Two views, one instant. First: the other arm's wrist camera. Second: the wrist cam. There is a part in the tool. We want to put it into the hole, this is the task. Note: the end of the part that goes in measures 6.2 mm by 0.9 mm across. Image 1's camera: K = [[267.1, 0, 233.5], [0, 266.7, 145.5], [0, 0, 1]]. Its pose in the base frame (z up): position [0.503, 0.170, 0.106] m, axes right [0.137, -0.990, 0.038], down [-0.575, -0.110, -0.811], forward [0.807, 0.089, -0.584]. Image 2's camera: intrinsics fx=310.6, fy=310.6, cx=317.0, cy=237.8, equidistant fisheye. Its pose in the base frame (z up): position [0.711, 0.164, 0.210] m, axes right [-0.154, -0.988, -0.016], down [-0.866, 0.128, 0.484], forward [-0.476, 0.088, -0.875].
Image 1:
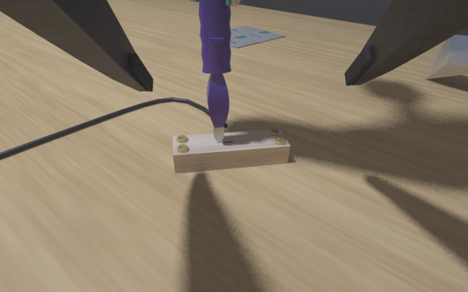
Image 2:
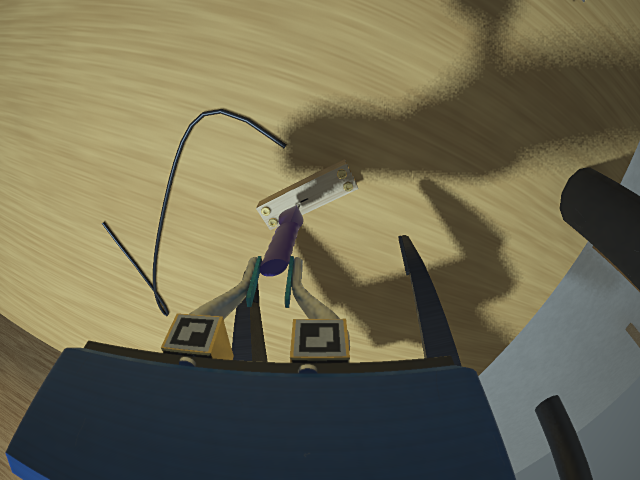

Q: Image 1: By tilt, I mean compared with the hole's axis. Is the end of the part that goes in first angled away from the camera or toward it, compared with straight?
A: toward
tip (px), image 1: (219, 140)
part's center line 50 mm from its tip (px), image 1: (216, 55)
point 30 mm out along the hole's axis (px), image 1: (229, 96)
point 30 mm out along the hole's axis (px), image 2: (301, 219)
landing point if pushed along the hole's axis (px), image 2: (296, 203)
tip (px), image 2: (296, 204)

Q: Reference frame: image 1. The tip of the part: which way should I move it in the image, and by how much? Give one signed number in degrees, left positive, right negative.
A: 2°

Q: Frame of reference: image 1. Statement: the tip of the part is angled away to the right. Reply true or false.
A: true
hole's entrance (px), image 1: (228, 141)
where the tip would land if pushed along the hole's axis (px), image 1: (219, 142)
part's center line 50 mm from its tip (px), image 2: (284, 236)
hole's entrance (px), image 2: (304, 200)

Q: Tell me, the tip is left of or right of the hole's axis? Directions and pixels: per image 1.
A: left

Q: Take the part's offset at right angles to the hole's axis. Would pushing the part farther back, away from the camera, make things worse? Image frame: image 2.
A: Yes

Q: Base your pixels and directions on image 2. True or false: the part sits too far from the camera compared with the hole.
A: True
